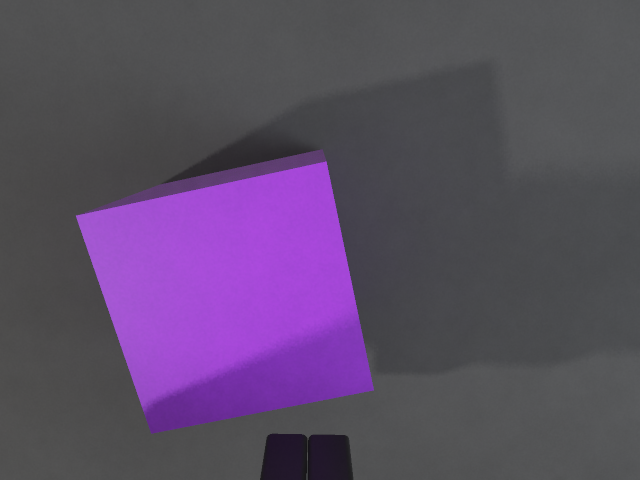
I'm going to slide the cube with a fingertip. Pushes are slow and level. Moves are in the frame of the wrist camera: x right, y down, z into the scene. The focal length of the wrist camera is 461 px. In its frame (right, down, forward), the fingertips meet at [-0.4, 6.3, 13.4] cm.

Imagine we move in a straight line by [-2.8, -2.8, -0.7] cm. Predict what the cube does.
It slides, and turns clockwise by about 20° (seen from above).
